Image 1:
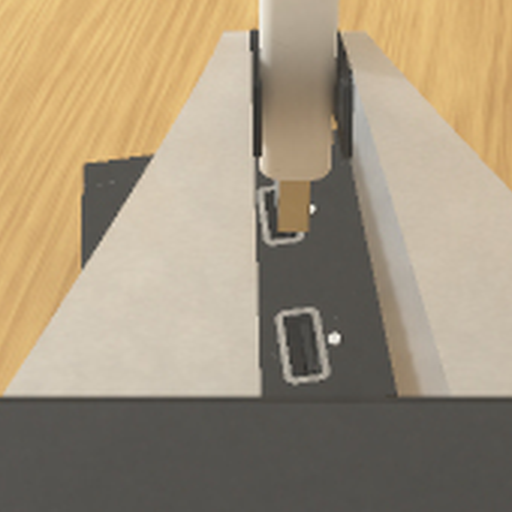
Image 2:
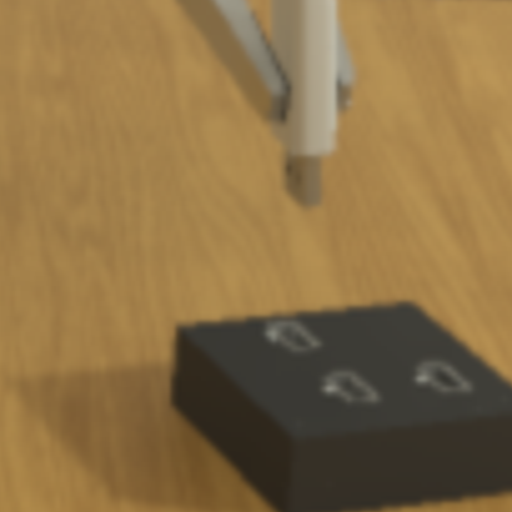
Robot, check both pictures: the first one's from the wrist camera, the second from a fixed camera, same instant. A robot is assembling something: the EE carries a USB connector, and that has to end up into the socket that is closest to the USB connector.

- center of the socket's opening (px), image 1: (302, 344)
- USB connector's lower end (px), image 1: (291, 203)
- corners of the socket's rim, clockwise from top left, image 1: (282, 316), (311, 312), (323, 373), (291, 378)
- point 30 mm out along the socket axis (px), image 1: (287, 206)
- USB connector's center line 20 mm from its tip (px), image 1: (294, 95)
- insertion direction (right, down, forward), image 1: [0.10, 0.83, 0.55]
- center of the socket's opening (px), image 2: (292, 335)
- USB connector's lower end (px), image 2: (302, 197)
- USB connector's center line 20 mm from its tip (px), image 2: (302, 105)
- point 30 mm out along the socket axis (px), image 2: (305, 202)
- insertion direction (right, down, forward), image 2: [-0.07, 0.82, 0.56]
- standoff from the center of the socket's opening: 30.9 mm
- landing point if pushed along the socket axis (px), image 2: (289, 334)
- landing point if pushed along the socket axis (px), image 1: (306, 345)
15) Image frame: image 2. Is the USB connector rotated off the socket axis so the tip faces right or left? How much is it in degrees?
5° right
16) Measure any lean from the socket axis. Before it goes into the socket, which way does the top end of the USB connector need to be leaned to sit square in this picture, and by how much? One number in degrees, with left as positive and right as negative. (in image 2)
-5°
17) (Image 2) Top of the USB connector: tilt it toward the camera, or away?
Away
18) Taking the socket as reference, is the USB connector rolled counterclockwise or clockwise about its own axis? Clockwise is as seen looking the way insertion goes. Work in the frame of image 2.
clockwise
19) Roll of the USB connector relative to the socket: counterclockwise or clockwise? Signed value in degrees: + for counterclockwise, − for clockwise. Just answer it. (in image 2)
-5
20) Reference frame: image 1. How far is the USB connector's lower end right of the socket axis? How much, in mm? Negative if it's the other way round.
0.6
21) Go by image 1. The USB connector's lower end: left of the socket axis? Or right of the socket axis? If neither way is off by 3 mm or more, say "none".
none
